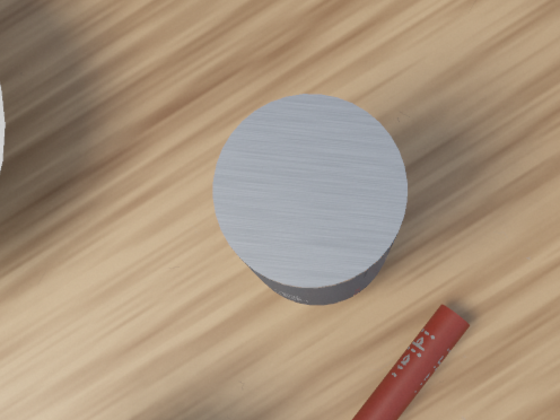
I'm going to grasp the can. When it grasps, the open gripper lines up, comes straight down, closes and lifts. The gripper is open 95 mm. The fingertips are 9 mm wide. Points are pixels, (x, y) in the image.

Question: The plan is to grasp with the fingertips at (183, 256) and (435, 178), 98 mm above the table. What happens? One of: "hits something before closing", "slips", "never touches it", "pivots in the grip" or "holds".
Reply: holds
